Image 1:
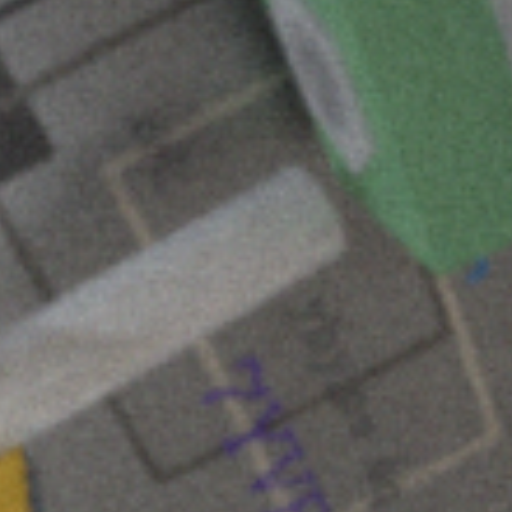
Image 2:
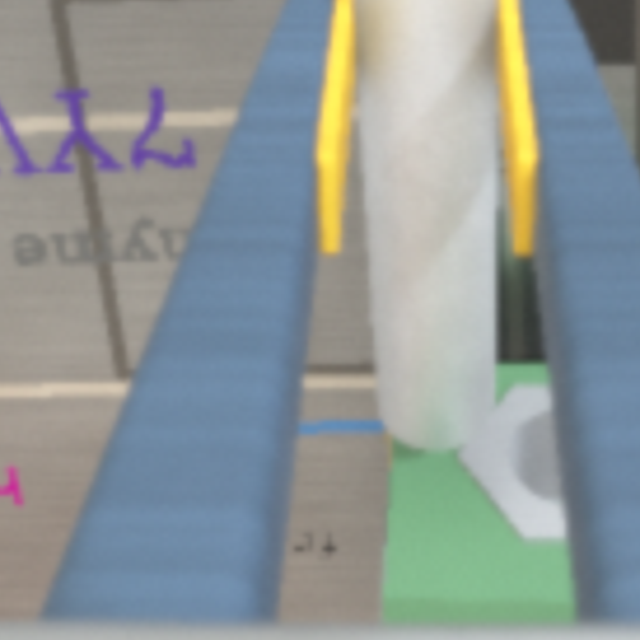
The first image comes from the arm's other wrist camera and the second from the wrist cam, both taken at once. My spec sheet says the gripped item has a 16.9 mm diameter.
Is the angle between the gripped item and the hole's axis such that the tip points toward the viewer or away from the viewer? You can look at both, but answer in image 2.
Away
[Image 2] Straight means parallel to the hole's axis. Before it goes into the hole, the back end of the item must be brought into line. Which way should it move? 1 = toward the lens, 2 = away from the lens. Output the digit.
2
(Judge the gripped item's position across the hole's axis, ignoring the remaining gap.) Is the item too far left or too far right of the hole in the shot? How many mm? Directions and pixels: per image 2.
Left, 21.1 mm
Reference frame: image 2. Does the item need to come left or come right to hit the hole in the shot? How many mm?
Right, 21.1 mm
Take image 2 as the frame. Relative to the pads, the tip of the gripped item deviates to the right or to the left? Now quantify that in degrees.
1° right
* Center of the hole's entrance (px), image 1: [318, 77]
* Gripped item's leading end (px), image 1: [314, 210]
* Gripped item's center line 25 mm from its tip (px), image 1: [189, 284]
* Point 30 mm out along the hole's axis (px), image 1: [149, 155]
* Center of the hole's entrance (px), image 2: [580, 456]
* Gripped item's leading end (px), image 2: [435, 401]
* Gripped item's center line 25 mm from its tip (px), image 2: [432, 280]
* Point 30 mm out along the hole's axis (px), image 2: [590, 284]
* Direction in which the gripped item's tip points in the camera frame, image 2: [0.03, 0.82, 0.57]
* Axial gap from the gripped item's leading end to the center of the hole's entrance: 8.4 mm
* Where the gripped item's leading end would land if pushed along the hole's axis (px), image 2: [435, 446]
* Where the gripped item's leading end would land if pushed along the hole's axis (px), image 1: [359, 189]
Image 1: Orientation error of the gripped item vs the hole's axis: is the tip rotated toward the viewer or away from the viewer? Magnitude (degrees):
10° away
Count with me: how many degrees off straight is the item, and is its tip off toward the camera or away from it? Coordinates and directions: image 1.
10 degrees, away from the camera.
